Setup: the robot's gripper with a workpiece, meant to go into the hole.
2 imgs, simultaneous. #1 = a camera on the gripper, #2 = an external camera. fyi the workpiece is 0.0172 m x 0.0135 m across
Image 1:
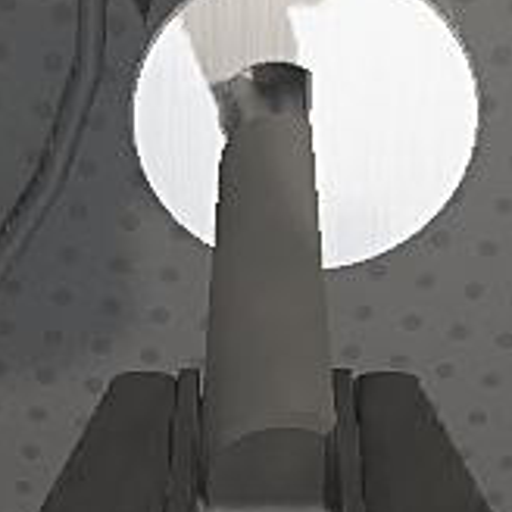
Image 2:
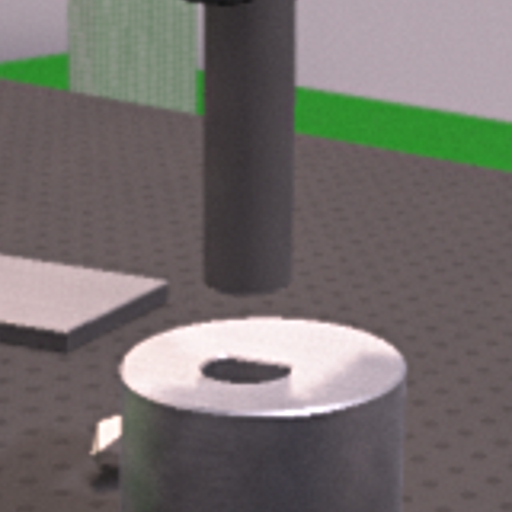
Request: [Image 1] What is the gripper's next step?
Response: It's lined up and straight, so slide it straight in.
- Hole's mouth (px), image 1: [275, 114]
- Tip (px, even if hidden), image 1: [277, 163]
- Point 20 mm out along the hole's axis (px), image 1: [277, 174]
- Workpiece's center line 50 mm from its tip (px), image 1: [282, 376]
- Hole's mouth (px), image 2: [246, 367]
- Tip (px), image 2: [247, 284]
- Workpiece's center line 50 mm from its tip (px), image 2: [249, 29]
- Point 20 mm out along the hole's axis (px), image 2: [247, 269]
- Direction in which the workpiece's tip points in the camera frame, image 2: [-0.05, 0.97, 0.24]
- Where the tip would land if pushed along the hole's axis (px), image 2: [246, 367]
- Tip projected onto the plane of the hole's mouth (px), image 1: [276, 114]
